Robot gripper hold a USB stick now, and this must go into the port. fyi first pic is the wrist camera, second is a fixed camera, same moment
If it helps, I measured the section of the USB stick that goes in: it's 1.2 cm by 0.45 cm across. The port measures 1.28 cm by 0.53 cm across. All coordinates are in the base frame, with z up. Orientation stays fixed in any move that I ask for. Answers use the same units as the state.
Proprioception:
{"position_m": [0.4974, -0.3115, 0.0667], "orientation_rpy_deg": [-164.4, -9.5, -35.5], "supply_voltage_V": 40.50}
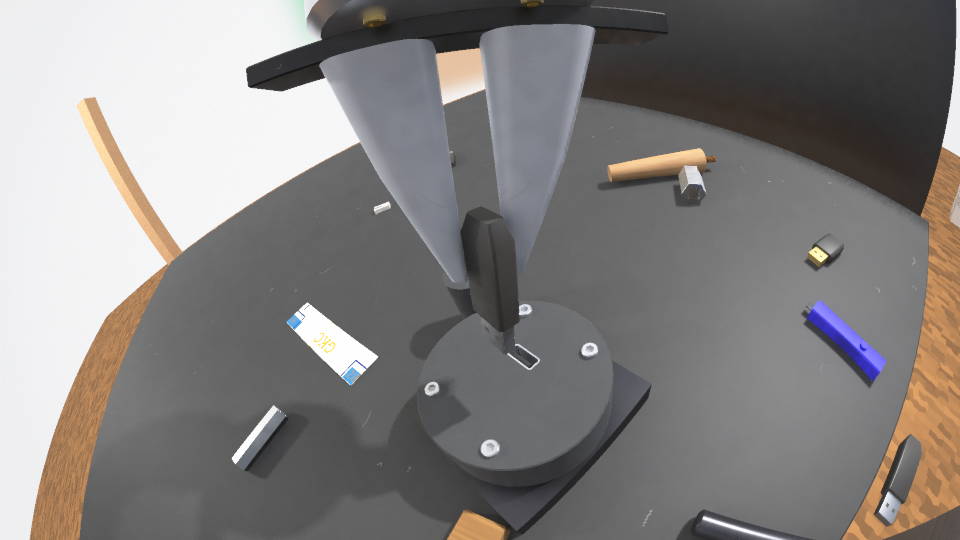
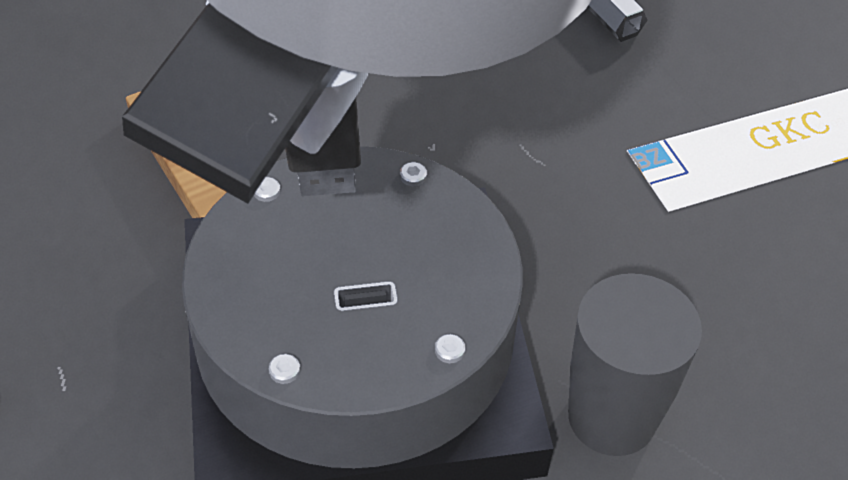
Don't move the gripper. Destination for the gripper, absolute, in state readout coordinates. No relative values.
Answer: [0.4974, -0.3115, 0.0667]
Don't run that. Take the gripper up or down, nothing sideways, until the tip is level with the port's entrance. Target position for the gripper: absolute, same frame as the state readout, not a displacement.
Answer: [0.4974, -0.3115, 0.0397]
